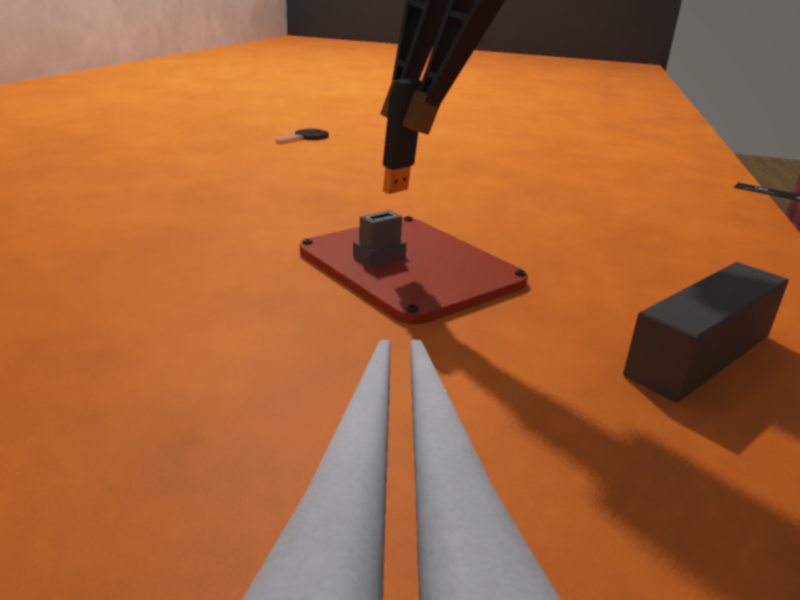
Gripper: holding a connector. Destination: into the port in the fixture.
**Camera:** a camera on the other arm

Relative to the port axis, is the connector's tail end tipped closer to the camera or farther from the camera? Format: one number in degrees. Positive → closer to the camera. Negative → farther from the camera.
4.9
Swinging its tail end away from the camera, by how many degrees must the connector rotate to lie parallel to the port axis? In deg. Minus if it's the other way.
4.9
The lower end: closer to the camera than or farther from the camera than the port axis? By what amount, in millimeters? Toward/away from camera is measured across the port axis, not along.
Closer, 3.3 mm
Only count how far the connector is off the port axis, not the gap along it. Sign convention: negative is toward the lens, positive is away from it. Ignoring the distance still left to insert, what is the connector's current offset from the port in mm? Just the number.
-3.3
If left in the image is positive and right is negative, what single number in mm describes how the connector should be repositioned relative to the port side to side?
+6.1 mm
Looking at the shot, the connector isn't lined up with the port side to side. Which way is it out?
Right
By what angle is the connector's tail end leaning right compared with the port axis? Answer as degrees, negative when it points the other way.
3.7
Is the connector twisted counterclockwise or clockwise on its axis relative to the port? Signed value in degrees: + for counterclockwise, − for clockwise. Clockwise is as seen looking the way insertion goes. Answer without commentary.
5.7
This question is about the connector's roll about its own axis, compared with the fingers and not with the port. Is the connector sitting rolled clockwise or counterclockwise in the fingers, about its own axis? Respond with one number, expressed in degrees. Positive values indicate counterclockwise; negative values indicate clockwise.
5.5
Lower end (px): [395, 190]
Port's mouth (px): [381, 216]
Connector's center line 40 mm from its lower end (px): [406, 101]
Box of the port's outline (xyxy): [367, 212, 394, 220]
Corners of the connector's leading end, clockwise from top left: [382, 191], [401, 186], [408, 189], [389, 194]
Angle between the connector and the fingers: 19.5 degrees
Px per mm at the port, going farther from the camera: 0.7
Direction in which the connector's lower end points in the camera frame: [-0.11, 0.84, 0.53]
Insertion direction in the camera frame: [-0.05, 0.89, 0.46]
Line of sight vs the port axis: 70.1 degrees
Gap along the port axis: 13.7 mm
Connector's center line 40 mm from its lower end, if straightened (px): [399, 98]
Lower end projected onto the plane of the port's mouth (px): [394, 219]
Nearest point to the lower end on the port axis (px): [382, 187]
